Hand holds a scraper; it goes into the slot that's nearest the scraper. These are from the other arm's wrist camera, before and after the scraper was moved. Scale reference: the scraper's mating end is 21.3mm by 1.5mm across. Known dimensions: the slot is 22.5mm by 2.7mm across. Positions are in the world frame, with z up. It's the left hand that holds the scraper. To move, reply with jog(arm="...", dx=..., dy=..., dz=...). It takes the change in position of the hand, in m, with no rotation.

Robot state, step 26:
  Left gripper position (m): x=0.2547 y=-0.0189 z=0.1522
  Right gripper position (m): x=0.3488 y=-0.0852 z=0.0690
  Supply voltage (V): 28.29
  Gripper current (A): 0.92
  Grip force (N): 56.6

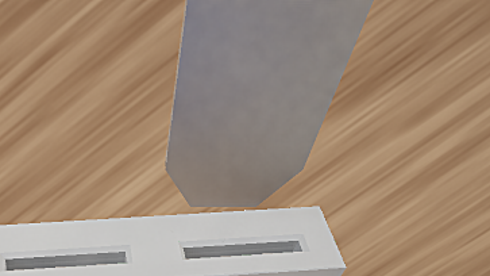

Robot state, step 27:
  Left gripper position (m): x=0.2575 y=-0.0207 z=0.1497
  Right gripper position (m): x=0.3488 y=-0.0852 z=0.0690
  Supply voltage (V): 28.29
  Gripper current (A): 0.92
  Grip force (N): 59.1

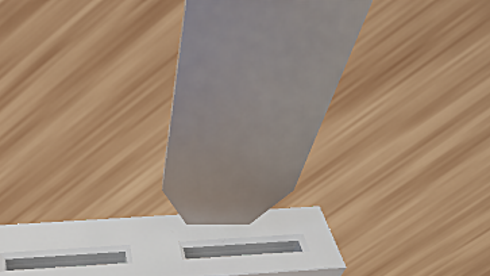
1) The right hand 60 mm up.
jog(arm="right", dx=0.0000, dy=0.0000, dz=0.0600)
